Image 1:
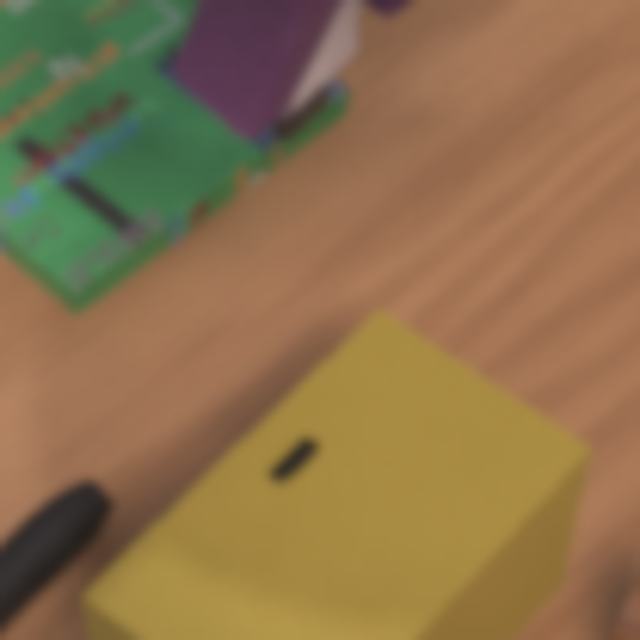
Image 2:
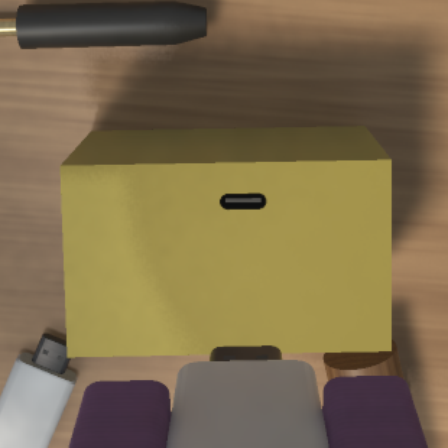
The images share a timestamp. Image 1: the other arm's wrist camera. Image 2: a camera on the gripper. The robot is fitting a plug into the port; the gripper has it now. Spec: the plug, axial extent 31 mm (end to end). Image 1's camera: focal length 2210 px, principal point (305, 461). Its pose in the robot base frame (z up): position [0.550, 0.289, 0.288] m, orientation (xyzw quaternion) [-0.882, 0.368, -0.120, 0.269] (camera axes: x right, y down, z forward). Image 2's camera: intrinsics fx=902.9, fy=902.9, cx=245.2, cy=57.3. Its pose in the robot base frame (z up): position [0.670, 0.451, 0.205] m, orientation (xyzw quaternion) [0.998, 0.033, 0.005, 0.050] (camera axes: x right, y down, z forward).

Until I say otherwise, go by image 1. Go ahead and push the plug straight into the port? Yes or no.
Yes. It's lined up and straight, so push it straight in.
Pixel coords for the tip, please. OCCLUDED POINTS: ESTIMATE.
(300, 119)
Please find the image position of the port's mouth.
(293, 460)
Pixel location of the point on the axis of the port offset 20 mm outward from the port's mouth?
(295, 373)
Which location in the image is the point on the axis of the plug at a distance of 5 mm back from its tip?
(301, 88)
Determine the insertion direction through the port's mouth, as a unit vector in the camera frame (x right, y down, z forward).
[-0.01, 0.56, 0.83]
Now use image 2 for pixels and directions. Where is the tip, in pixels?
(245, 355)
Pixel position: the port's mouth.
(243, 201)
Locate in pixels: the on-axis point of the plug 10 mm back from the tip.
(246, 396)
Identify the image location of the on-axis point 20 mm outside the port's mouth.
(243, 232)
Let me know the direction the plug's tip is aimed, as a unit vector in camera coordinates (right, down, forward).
[-0.01, -0.10, 0.99]
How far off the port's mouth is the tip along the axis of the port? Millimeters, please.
68.0 mm
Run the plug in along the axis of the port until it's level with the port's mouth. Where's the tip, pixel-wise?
(243, 202)
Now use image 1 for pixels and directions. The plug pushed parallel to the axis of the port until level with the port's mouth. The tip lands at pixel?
(294, 460)
